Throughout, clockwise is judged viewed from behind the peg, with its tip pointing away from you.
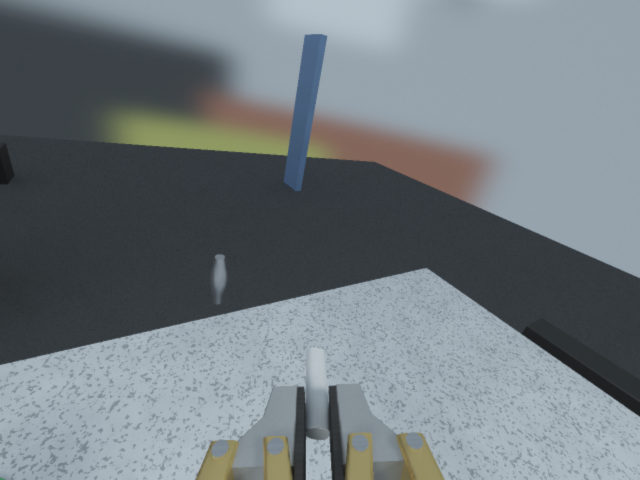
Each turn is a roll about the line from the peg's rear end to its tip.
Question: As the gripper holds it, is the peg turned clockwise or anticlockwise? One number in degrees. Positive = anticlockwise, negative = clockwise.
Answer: -19
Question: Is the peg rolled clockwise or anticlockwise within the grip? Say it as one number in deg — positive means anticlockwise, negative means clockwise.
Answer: -19
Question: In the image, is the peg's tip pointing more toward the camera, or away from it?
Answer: Away
